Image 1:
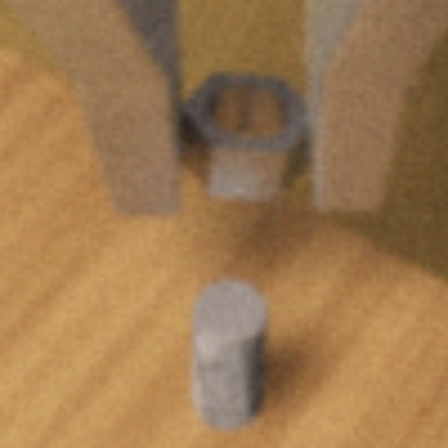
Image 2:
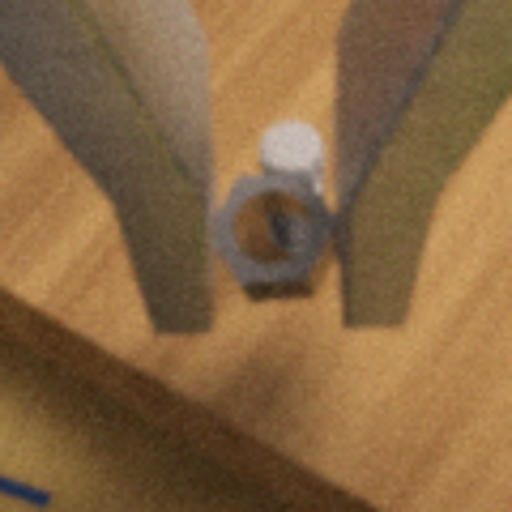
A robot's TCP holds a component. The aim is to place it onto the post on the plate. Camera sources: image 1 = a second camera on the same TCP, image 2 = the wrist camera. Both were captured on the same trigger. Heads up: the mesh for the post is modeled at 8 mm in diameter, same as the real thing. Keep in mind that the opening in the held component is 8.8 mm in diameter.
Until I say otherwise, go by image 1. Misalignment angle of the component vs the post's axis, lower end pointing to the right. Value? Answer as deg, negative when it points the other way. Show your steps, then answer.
Lower end at [242, 160]
10 mm back along its center line: [252, 87]
If it were straight, that would be at [244, 98]
The difference has a component of 8.4 px to the right
At about 9.73 px/mm, that's 8.4 / 9.73 = 0.9 mm
Its rear end leans asin(0.9 / 10) = 5° that way, so its lower end points to the left
Answer: -5

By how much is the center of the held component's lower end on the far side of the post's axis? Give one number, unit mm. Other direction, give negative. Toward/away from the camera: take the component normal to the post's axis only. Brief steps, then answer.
Image 1: lower end at [242, 160], post at [230, 309]
Image 2: lower end at [281, 248], post at [290, 145]
Let g be the gap along the axis, d the offset away from image 1's camera, and s the offset to the right in image 1
s ≈ 0.8 mm
In image 1 it looks 16.0 mm out along the axis: 0.56 g + 0.83 d = 16.0
In image 2 it looks -11.7 mm out along the axis: 0.59 g - 0.81 d + 0.06 s = -11.7
Solving: g = 3.4 mm, d = 17.0 mm
Answer: 17.0

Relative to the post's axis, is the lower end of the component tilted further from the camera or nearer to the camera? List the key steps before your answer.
If it were straight, the component would be seen about 39° from end-on
It's seen about 50° from end-on
Its rear end leans 50 - 39 = 11° further from the camera, so its lower end points nearer to the camera
Answer: nearer
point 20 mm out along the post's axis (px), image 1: [233, 188]
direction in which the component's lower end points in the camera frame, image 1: [-0.12, 0.79, 0.61]
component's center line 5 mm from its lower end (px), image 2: [274, 232]
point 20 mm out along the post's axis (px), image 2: [282, 41]
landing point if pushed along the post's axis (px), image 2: [282, 263]
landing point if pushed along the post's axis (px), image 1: [241, 180]
